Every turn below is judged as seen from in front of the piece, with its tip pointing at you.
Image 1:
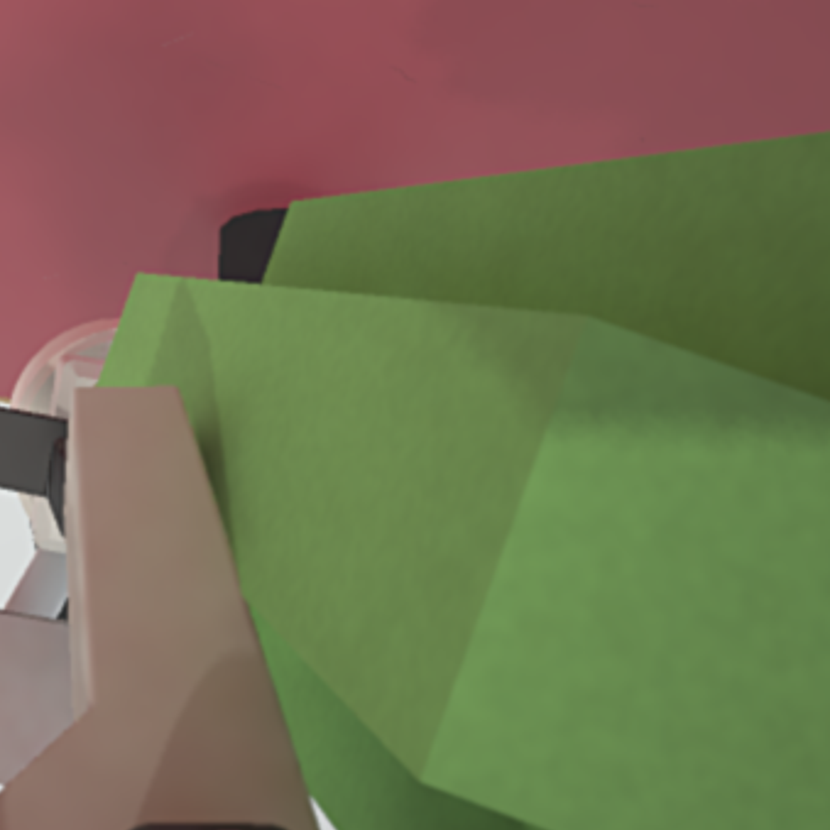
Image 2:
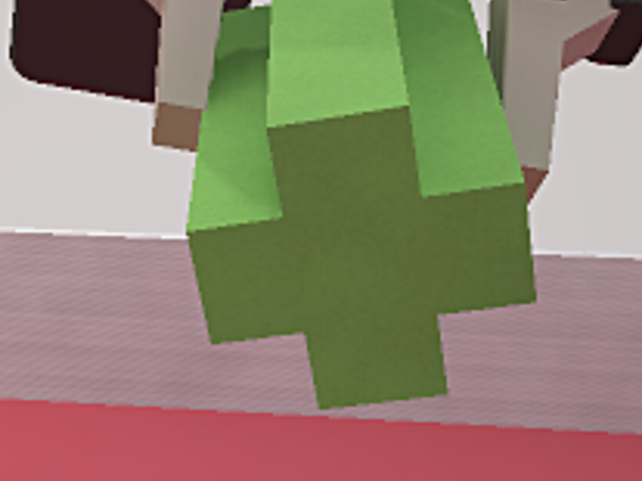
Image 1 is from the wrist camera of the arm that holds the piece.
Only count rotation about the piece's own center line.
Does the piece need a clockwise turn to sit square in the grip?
Yes
